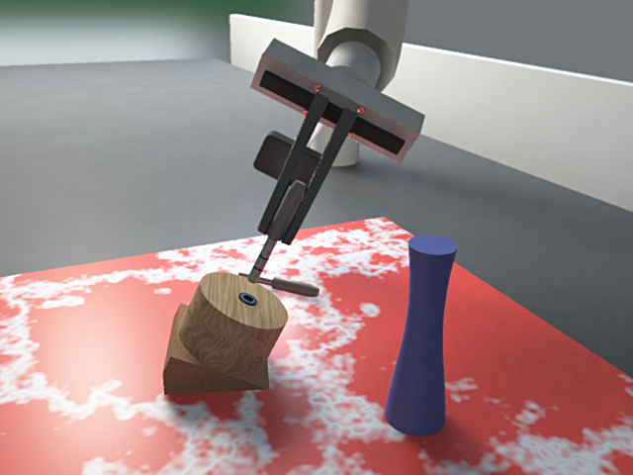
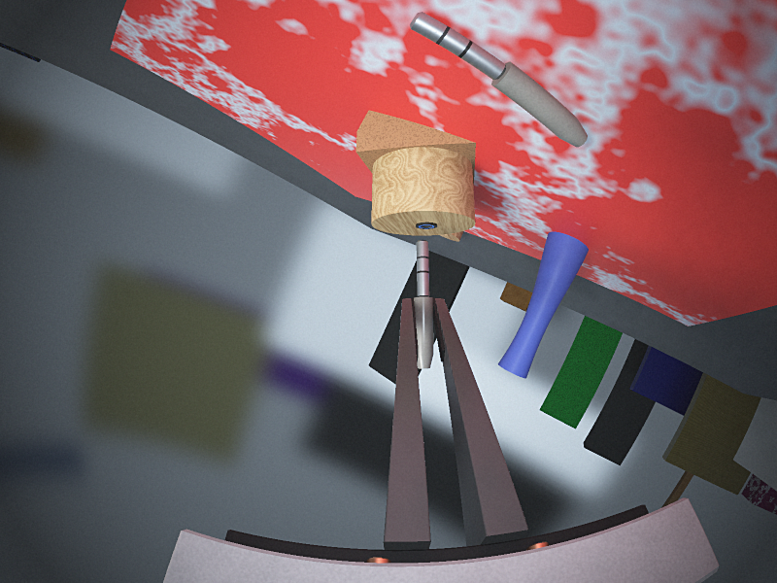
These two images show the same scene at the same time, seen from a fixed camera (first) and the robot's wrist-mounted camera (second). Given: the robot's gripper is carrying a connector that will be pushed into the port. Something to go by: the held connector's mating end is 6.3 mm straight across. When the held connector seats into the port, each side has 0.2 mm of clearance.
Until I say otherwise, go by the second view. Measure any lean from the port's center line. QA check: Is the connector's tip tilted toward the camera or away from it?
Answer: The tip is tilted 5.9° away from the camera.

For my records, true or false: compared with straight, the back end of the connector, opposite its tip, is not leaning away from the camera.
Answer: True

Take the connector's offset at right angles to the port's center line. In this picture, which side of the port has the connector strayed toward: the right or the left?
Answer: It has strayed toward the left.

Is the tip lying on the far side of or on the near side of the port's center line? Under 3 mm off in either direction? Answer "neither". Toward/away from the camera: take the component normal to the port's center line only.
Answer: Near side

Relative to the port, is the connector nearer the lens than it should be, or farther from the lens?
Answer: Nearer
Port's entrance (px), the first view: (248, 298)
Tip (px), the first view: (251, 281)
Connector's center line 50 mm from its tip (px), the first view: (289, 206)
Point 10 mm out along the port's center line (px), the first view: (255, 284)
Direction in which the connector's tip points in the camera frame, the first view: [-0.45, 0.87, 0.19]
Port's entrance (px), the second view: (426, 226)
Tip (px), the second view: (422, 240)
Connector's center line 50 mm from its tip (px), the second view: (423, 337)
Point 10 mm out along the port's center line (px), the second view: (426, 244)
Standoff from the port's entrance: 8.6 mm
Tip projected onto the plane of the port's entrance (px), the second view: (422, 225)
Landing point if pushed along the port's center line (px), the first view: (245, 293)

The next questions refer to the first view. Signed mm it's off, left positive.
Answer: 2.8 mm
